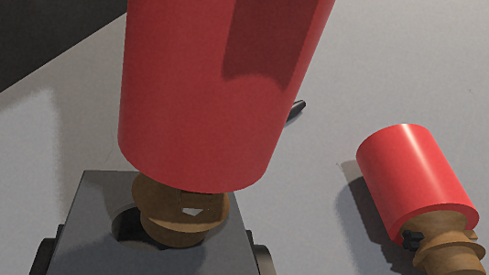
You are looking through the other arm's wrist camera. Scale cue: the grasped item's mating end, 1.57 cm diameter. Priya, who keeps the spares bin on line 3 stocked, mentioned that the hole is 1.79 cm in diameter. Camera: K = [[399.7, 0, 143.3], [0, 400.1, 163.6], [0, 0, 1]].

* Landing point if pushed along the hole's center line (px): (173, 227)
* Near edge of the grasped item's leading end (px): (173, 246)
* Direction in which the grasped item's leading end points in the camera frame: [-0.12, 0.79, 0.60]
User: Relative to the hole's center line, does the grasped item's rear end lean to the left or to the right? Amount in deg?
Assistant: 7° right
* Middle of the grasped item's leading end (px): (174, 221)
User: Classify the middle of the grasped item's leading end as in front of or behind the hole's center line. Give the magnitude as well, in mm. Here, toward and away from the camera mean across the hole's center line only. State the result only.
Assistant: 1.1 mm in front
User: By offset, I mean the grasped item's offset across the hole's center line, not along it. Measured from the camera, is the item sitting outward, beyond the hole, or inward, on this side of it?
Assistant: Inward
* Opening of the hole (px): (149, 223)
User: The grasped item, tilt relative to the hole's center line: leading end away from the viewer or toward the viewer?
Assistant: Away
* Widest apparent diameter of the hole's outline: 78 px
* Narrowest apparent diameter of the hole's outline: 46 px
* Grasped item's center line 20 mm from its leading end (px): (190, 149)
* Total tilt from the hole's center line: 12°
